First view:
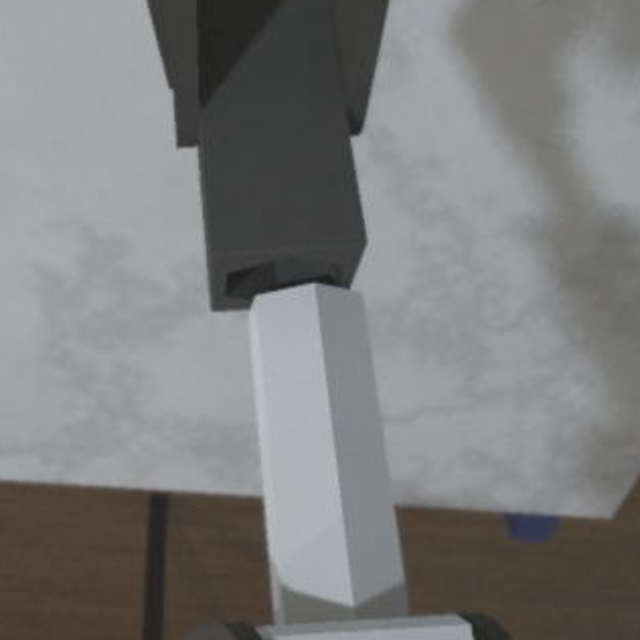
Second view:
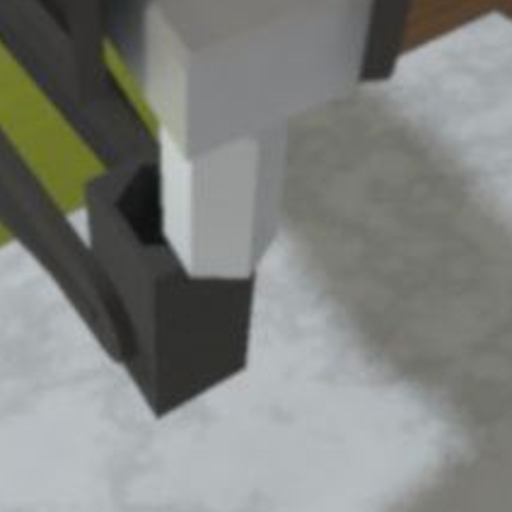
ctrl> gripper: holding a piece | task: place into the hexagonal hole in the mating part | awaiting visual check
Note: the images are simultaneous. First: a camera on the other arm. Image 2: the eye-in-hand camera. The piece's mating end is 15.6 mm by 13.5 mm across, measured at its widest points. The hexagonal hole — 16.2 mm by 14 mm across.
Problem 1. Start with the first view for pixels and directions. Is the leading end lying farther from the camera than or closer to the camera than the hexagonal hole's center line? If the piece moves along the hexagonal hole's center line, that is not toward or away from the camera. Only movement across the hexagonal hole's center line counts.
Farther

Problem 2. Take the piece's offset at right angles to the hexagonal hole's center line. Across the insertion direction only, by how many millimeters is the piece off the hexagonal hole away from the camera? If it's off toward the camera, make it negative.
+9 mm

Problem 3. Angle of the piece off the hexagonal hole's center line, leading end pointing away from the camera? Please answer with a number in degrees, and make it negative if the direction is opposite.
0

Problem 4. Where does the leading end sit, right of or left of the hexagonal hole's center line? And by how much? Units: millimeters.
Right, 2 mm

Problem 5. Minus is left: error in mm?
2 mm

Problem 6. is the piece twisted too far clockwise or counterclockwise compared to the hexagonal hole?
clockwise

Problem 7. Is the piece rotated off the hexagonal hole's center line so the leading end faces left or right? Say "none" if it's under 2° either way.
none

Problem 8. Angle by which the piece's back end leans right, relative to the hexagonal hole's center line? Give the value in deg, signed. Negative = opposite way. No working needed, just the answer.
-1
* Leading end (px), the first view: [304, 304]
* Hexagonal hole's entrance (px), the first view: [283, 281]
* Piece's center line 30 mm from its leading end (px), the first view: [333, 557]
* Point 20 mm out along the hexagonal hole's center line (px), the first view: [304, 451]
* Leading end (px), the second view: [220, 234]
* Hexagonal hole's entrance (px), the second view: [170, 203]
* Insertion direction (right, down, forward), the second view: [0.01, 0.63, 0.77]
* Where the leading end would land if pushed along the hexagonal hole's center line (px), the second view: [220, 235]
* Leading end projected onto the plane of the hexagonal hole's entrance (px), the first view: [304, 302]
